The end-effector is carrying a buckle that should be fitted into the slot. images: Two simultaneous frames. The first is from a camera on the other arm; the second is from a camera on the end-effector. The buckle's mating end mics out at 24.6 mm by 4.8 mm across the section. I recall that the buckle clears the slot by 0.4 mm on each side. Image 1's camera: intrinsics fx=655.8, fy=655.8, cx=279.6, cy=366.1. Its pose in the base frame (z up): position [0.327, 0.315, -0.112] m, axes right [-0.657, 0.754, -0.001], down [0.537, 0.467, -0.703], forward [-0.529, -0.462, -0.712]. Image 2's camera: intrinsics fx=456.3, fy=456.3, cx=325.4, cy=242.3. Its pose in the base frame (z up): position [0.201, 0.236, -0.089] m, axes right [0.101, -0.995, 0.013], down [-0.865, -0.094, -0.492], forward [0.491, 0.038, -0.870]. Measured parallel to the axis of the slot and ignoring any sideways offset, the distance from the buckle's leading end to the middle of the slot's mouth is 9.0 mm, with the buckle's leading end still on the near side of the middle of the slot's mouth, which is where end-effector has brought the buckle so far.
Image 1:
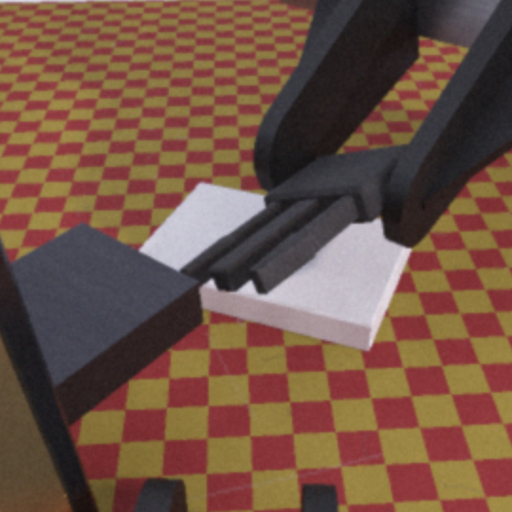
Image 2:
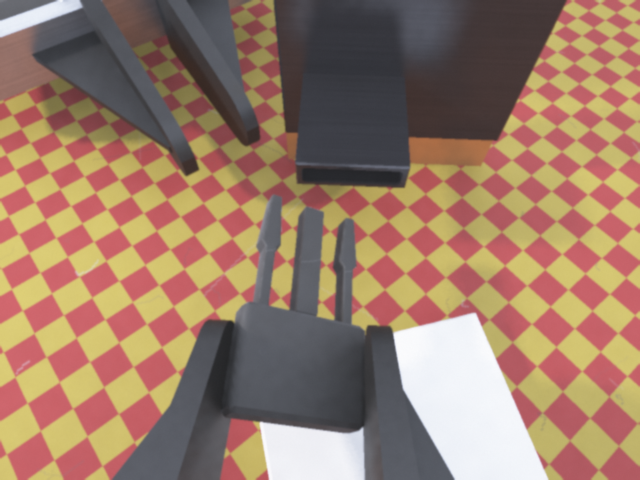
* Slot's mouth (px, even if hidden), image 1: [143, 269]
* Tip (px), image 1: [220, 281]
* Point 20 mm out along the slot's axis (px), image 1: [218, 219]
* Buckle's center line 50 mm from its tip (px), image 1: [370, 165]
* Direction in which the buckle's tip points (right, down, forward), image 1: [-0.62, 0.58, -0.53]
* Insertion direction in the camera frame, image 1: [-0.61, 0.56, -0.56]
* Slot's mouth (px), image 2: [351, 176]
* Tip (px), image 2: [311, 212]
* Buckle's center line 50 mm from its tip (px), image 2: [294, 423]
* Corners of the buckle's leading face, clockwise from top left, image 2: [273, 194], [354, 220], [345, 229], [266, 204]
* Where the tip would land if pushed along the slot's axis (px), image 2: [313, 183]
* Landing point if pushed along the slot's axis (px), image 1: [186, 307]
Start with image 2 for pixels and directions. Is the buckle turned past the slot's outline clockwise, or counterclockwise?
clockwise
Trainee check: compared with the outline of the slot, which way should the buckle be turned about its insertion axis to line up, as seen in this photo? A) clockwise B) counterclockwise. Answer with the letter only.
B
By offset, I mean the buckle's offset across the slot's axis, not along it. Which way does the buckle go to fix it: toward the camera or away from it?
Toward the camera, 3.5 mm.
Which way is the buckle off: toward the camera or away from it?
Away from the camera, 3.5 mm.
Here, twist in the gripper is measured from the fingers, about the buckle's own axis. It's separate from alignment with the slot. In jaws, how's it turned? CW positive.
+25°
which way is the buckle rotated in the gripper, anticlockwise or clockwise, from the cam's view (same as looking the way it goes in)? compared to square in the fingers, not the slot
clockwise
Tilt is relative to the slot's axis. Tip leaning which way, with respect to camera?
Away from the camera.
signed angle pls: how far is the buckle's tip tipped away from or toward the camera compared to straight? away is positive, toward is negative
+2°
